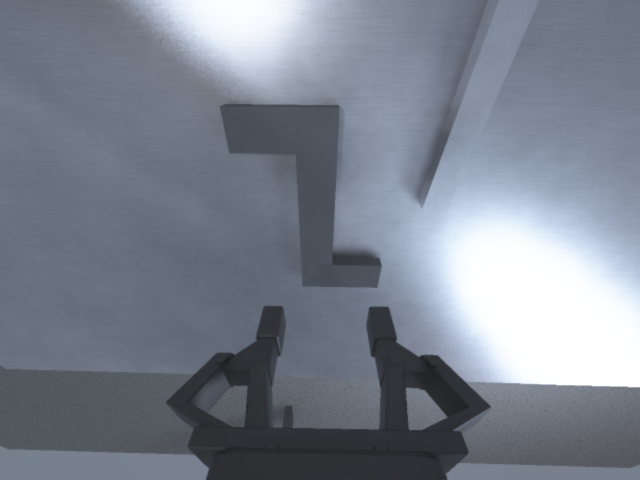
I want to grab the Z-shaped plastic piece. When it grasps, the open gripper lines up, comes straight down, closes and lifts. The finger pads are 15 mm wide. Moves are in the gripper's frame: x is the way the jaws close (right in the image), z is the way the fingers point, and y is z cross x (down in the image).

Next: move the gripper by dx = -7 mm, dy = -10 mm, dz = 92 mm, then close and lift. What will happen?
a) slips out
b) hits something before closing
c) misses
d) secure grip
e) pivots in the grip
d
